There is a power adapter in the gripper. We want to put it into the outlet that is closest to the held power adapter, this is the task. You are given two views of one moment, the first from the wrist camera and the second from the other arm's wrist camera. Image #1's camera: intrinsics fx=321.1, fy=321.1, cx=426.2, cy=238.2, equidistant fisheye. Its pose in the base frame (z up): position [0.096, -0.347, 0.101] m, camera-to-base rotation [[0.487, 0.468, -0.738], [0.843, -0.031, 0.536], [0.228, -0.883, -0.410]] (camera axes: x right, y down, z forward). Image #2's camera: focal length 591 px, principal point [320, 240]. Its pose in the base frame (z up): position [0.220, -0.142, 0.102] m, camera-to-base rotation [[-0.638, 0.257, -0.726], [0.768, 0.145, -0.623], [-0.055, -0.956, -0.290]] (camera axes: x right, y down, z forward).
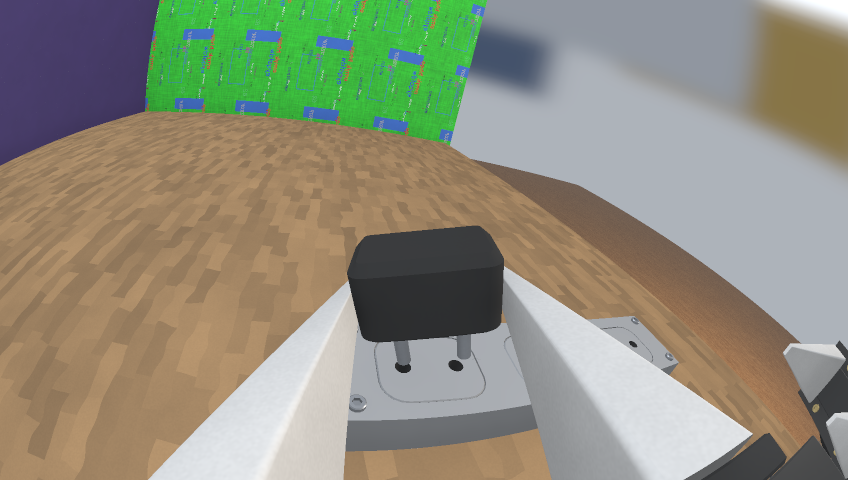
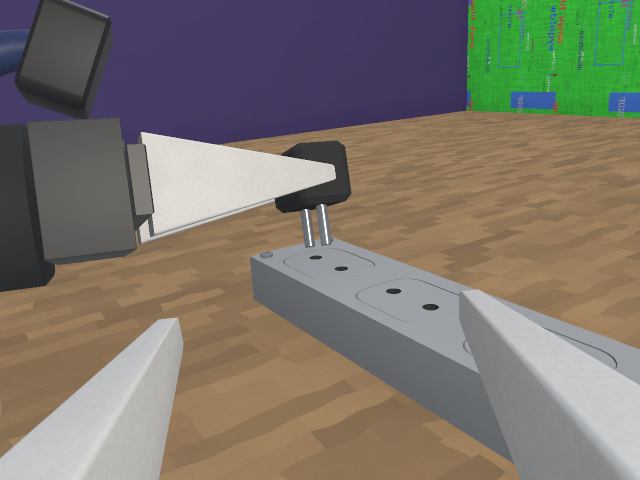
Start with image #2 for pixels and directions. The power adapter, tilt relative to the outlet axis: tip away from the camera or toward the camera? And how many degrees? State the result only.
Toward, 17 degrees
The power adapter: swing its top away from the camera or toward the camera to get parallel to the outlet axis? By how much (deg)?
Toward, 17 degrees
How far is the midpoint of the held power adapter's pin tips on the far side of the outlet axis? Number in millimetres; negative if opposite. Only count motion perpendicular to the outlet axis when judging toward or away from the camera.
-0.8
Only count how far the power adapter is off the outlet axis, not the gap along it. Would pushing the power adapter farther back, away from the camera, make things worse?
No
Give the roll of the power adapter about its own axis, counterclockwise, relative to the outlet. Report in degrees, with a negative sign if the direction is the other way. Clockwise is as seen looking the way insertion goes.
-11
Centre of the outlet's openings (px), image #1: [430, 366]
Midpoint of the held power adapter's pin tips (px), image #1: [434, 359]
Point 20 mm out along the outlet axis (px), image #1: [445, 323]
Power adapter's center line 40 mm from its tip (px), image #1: [423, 244]
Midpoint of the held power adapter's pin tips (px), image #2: [318, 246]
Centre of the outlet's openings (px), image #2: [328, 262]
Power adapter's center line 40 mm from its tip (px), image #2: [305, 150]
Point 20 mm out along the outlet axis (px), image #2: [325, 216]
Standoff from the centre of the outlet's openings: 7.8 mm
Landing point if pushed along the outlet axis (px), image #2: [319, 264]
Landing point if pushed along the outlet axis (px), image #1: [428, 374]
